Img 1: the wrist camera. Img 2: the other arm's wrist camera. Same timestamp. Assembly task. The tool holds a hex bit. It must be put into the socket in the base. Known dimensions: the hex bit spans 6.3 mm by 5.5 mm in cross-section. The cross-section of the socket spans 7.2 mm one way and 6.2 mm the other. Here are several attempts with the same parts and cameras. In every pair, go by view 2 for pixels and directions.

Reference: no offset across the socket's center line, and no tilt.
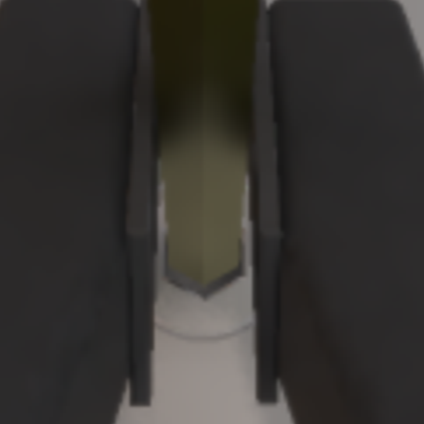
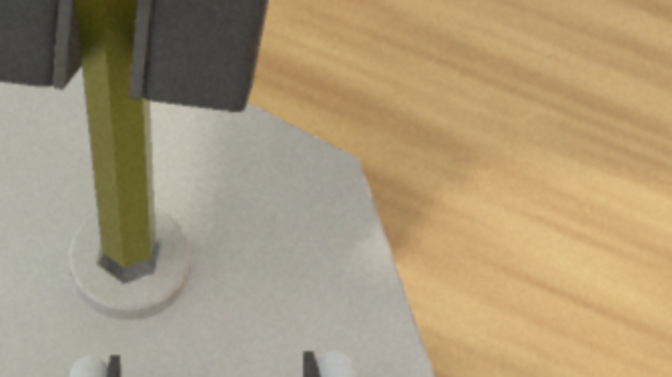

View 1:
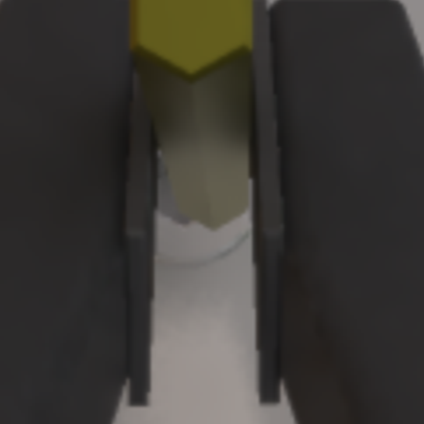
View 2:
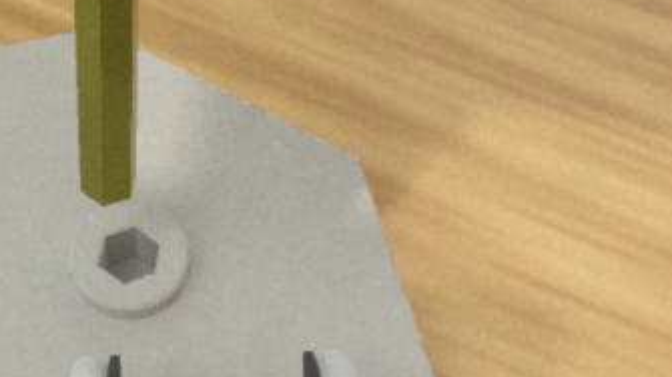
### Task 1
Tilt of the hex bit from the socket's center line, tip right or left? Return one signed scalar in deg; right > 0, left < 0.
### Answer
-3
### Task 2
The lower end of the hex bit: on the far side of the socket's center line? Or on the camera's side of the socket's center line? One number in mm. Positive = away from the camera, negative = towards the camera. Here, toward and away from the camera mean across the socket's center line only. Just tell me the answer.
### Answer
3.5
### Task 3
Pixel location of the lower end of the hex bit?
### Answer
[108, 185]

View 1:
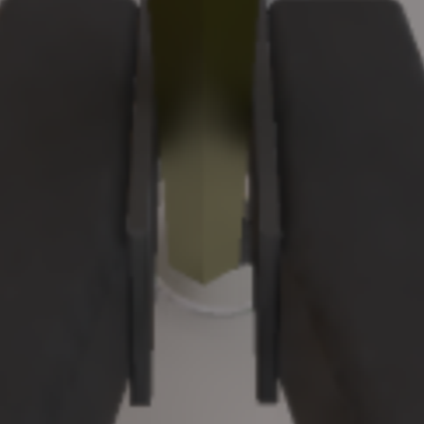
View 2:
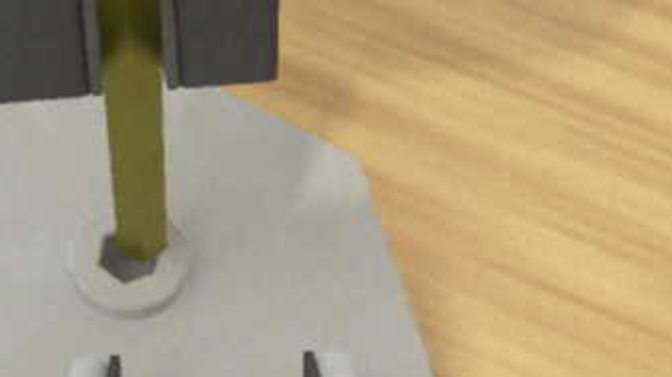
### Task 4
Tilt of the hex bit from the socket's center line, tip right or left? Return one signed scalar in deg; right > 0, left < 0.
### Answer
0
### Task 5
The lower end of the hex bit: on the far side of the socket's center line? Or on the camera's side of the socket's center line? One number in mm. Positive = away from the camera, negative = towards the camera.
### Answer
1.5
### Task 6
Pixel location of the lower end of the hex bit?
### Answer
[141, 239]

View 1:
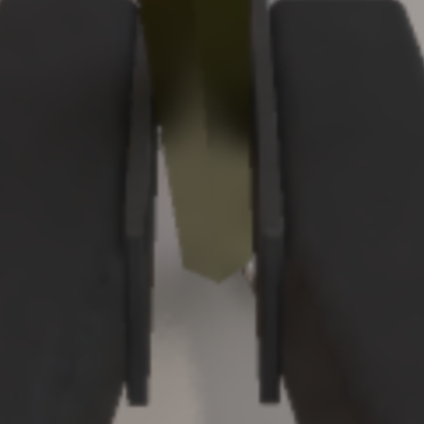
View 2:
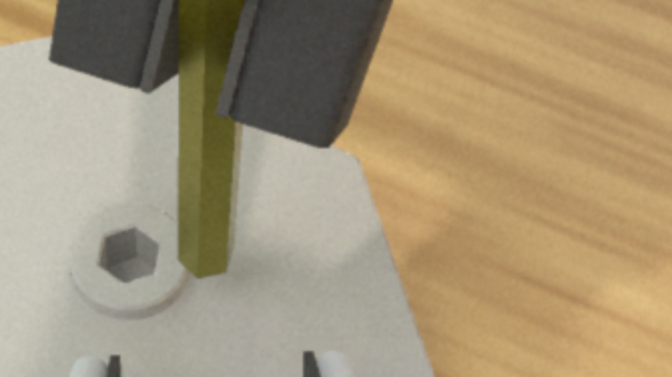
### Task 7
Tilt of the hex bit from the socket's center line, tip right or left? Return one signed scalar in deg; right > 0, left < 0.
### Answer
-1
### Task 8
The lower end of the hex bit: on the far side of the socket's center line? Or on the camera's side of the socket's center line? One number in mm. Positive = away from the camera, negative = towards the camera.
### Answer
-2.2
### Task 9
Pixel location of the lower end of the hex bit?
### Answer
[205, 255]

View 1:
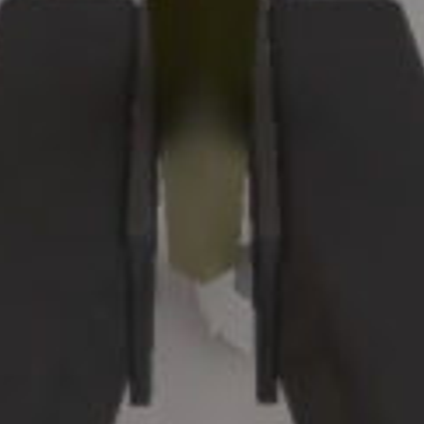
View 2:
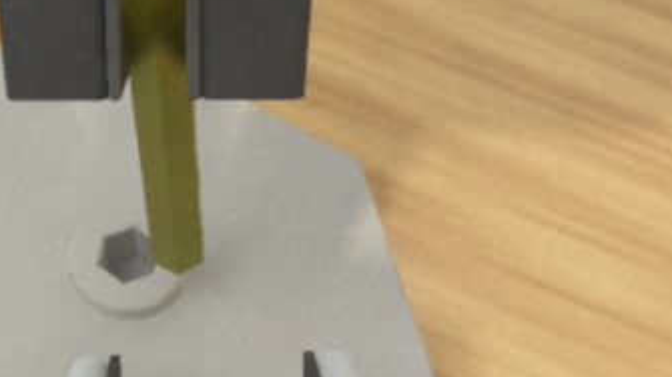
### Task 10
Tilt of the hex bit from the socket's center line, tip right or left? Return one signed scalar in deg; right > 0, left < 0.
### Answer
2
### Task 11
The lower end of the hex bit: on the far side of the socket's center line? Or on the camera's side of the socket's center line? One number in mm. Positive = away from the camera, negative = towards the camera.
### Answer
-1.8
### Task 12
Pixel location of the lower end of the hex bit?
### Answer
[178, 251]

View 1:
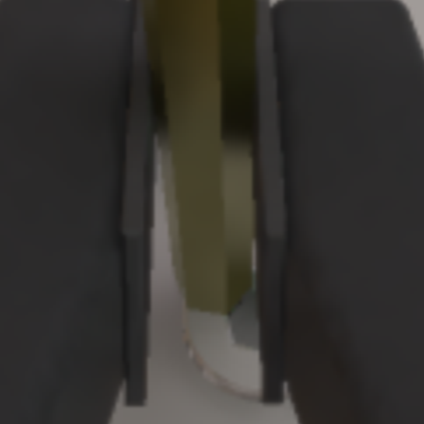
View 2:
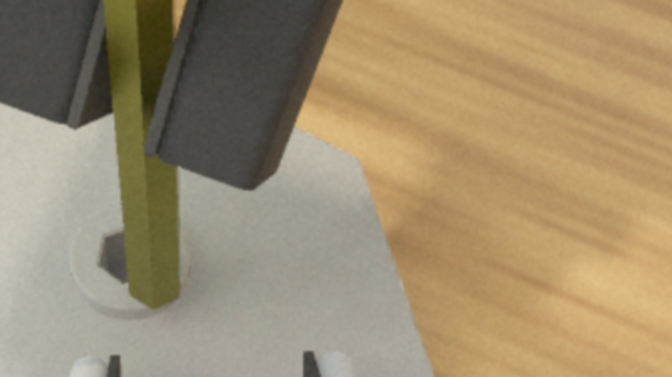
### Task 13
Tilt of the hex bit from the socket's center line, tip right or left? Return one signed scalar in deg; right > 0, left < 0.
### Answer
0
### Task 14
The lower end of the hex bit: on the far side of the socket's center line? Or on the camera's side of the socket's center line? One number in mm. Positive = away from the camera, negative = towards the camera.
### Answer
-4.2
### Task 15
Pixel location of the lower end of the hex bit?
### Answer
[155, 285]
